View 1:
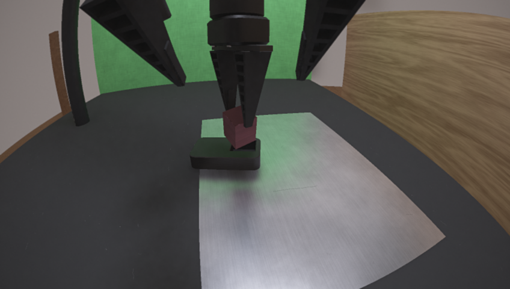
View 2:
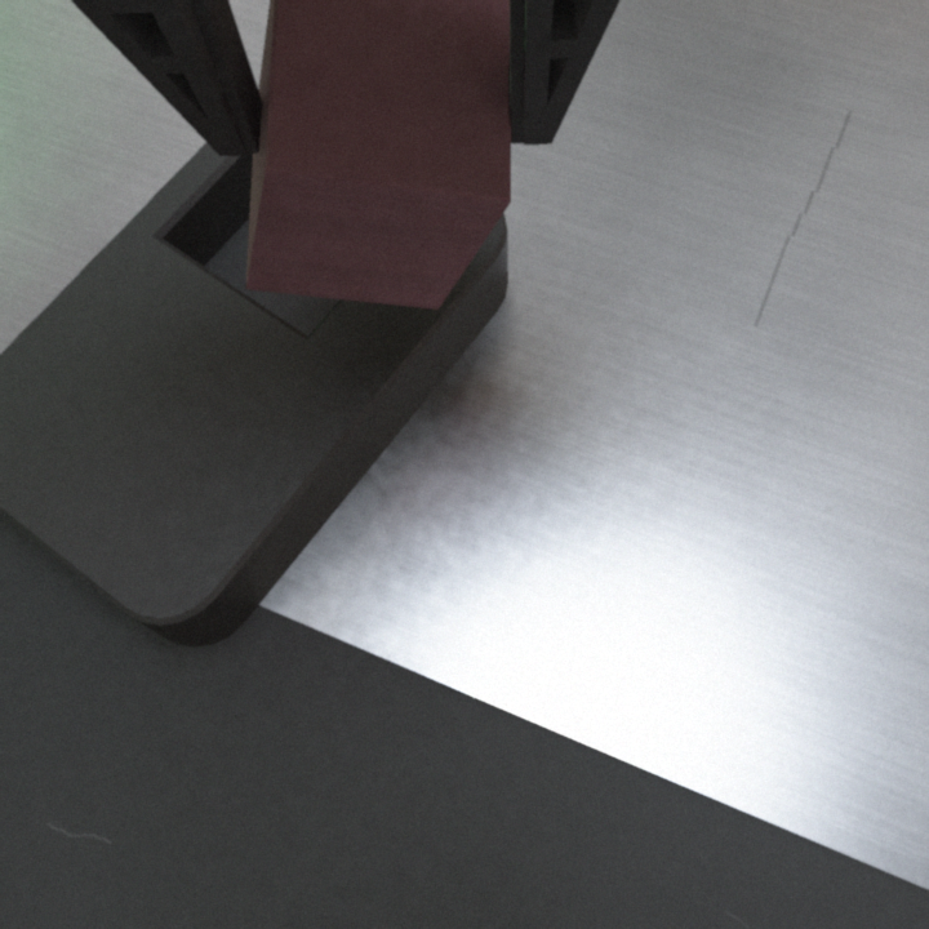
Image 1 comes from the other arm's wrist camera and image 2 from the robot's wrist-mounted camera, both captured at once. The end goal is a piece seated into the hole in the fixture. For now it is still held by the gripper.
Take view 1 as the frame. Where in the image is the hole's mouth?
(243, 144)

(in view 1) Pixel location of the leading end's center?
(239, 137)

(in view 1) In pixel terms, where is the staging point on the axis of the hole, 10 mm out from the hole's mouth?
(243, 138)

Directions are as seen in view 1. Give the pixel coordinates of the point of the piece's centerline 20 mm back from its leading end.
(239, 126)

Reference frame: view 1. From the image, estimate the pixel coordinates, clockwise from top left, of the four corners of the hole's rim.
(232, 139), (256, 139), (255, 151), (229, 150)

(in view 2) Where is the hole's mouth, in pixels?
(294, 214)

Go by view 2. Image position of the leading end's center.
(346, 211)

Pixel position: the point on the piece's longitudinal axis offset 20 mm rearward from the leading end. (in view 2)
(369, 146)

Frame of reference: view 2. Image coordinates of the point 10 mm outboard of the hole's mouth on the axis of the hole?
(282, 179)

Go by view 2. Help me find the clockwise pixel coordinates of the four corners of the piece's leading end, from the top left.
(258, 115), (437, 140), (434, 307), (248, 288)

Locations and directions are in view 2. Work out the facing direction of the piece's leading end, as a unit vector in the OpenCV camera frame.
[-0.26, 0.20, 0.94]

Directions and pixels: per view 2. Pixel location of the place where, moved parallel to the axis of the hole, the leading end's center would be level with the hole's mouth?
(364, 278)

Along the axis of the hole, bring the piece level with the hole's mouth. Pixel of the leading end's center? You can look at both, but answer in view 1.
(240, 151)

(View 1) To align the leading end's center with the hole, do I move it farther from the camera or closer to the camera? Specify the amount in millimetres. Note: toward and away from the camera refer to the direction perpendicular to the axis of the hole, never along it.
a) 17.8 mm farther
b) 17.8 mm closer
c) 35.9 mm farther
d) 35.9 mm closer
a

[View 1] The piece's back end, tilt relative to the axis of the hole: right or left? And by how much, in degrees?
1.6 deg right

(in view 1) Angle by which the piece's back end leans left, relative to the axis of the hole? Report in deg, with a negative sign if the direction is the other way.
-1.6

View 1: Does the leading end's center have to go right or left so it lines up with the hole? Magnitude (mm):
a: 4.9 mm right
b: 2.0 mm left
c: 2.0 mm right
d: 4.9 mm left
a

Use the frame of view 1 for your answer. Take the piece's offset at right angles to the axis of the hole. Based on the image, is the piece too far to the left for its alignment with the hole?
Yes

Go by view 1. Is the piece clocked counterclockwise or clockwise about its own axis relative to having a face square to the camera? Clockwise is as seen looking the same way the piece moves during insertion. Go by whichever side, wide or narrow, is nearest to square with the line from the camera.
counterclockwise

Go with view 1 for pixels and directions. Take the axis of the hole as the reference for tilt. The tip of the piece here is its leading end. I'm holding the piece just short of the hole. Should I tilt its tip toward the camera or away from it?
Toward the camera.

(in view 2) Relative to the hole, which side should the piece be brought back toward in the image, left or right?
Left

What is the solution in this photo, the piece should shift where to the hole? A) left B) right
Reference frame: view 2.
A
